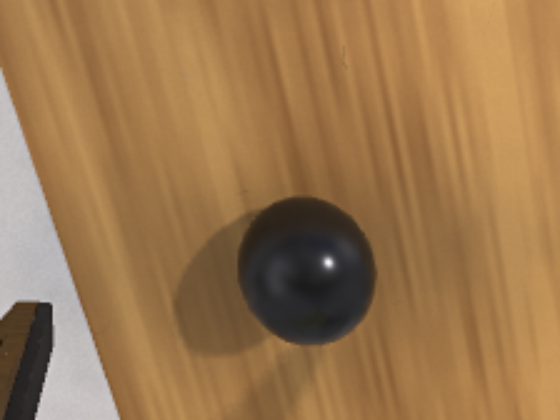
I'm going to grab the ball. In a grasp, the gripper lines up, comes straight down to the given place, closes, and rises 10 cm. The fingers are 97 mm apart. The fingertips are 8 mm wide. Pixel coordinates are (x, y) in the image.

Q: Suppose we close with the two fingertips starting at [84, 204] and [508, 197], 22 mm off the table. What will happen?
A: The fingers miss it, and close on air.
